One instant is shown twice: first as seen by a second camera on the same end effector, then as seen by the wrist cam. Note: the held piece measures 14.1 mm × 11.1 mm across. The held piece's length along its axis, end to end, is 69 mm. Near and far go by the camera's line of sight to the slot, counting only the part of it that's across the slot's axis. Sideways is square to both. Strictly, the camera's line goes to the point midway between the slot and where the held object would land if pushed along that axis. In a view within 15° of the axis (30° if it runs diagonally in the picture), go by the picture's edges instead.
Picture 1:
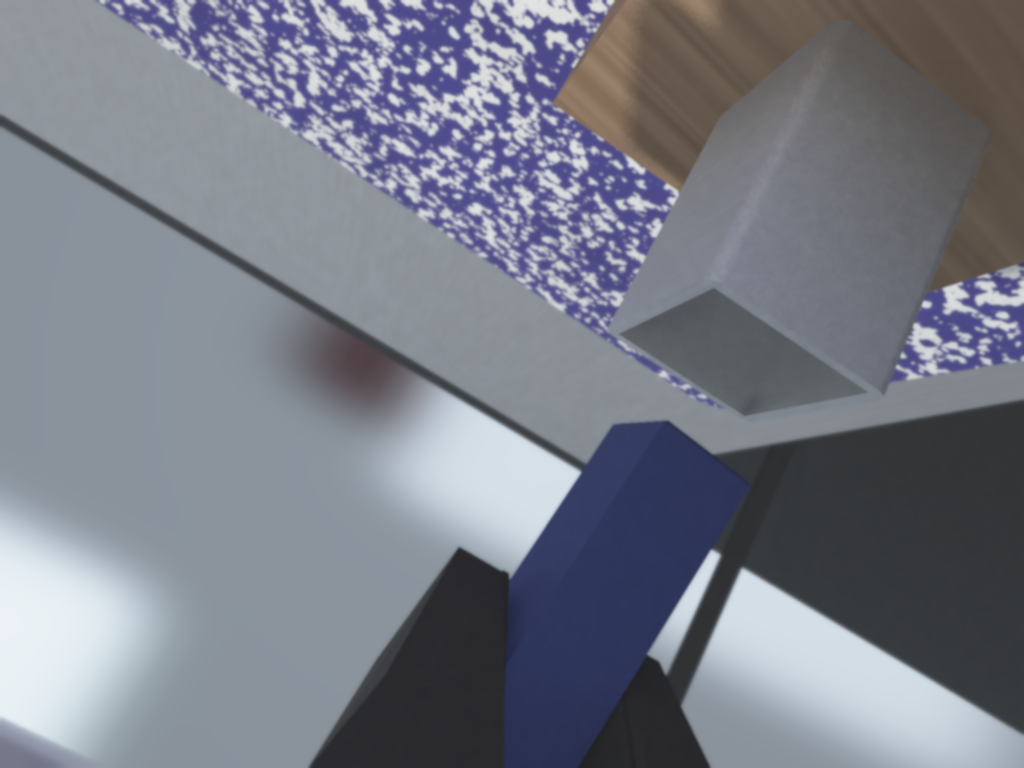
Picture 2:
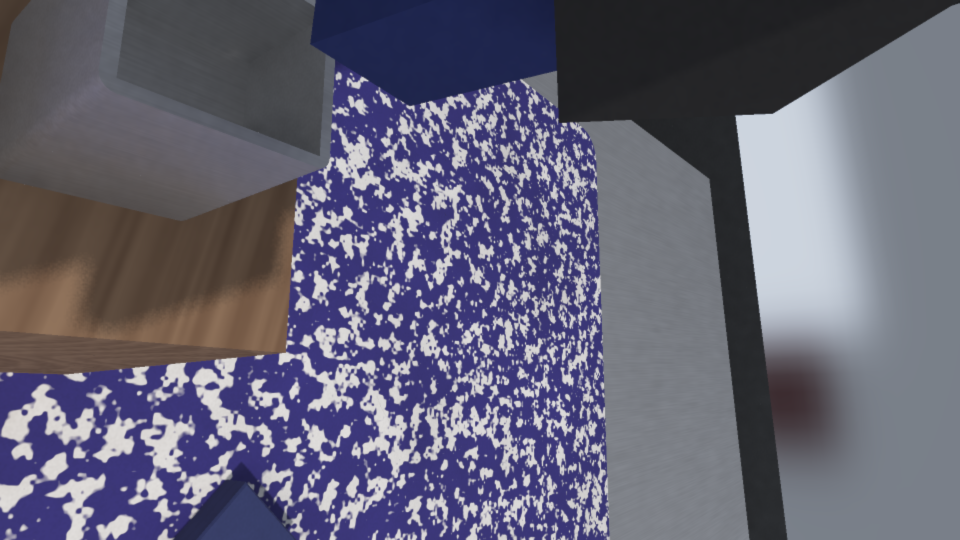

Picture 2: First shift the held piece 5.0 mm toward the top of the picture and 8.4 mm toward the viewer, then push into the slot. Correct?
Not yet. Tilt the held piece's back end 7.0° toward the top of the picture, pivoting on its tip. Then make that move, and guide it straight in.
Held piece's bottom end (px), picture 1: [679, 450]
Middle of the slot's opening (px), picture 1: [731, 360]
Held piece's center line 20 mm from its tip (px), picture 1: [575, 611]
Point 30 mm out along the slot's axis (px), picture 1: [594, 644]
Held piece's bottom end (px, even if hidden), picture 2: [366, 28]
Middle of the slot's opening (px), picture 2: [239, 41]
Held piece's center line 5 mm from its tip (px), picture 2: [404, 15]
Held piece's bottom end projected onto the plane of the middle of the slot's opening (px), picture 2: [319, 55]
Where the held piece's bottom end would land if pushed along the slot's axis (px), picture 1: [708, 389]
